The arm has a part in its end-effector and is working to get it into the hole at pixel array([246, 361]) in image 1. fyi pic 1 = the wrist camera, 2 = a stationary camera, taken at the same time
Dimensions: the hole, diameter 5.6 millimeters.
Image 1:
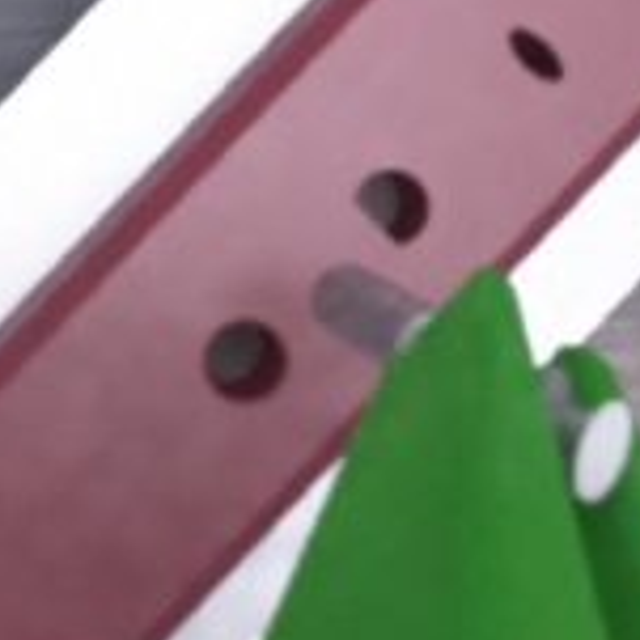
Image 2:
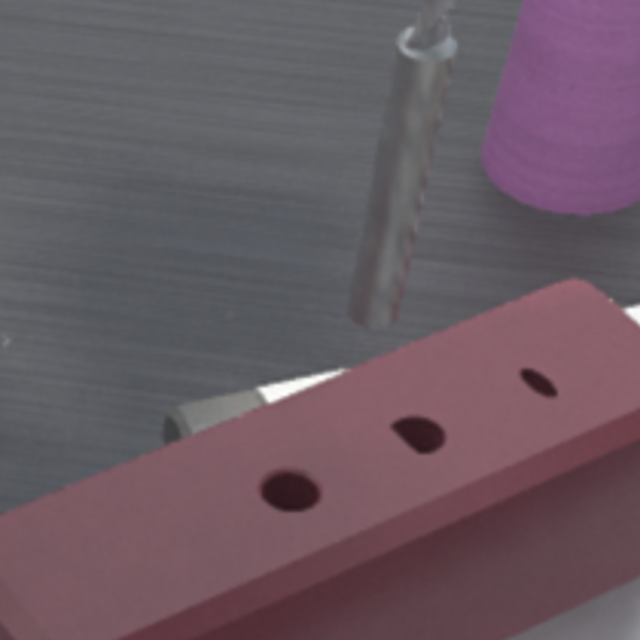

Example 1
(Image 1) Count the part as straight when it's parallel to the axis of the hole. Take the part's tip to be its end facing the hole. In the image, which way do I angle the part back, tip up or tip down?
Tip down

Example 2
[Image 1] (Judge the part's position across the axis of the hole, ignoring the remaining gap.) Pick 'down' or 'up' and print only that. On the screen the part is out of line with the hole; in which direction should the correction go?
down

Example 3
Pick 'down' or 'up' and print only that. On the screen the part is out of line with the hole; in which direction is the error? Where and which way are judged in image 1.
up

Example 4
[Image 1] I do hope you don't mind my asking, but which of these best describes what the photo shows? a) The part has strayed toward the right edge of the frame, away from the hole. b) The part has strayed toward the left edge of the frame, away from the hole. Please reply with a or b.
a

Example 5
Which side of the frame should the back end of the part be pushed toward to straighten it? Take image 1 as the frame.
Left

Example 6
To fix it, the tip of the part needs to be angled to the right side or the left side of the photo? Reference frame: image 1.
It needs to be angled to the right side.
